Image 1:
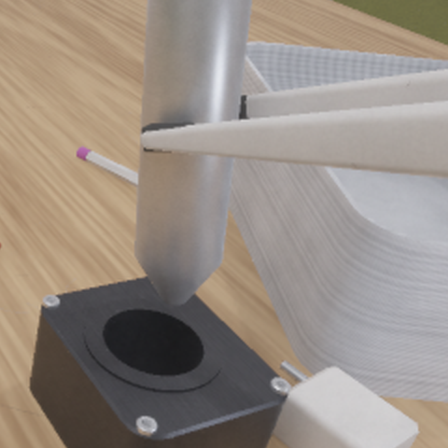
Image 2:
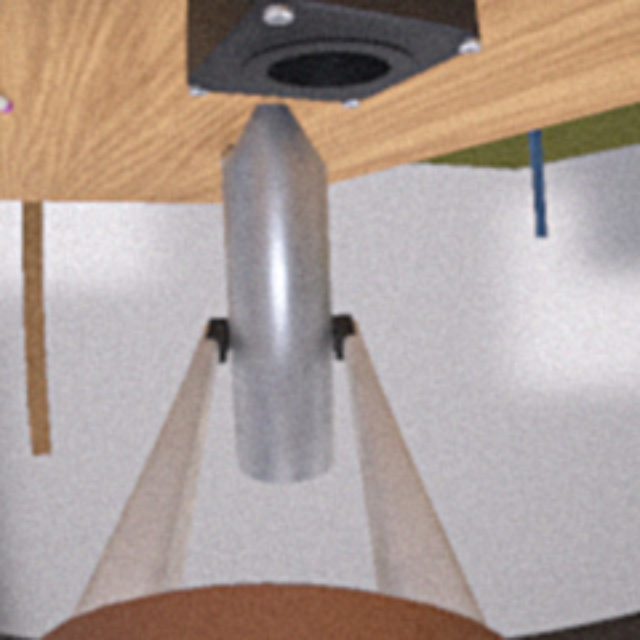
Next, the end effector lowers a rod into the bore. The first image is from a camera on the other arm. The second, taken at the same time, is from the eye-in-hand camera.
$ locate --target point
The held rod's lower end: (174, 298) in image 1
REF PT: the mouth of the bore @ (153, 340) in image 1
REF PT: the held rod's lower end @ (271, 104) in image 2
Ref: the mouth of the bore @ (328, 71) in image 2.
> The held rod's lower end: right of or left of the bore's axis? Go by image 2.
left

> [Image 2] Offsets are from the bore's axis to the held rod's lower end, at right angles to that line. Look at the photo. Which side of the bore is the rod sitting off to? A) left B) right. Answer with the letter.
A

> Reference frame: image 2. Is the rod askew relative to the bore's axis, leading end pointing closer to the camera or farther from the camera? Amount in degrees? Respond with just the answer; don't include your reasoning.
9 degrees closer

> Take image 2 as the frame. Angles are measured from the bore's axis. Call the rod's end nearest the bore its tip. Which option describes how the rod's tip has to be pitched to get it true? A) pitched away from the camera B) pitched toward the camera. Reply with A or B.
A

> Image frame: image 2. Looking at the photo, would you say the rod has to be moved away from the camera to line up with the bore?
No

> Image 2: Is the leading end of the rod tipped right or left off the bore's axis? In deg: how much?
1 degree left
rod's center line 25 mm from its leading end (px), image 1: (179, 239)
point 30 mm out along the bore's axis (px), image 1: (170, 273)
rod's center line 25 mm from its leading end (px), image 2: (274, 188)
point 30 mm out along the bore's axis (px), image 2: (333, 172)
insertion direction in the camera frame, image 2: [-0.02, -1.00, 0.09]
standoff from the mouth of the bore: 9 mm
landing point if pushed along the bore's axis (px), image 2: (270, 76)
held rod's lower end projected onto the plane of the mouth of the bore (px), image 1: (169, 316)
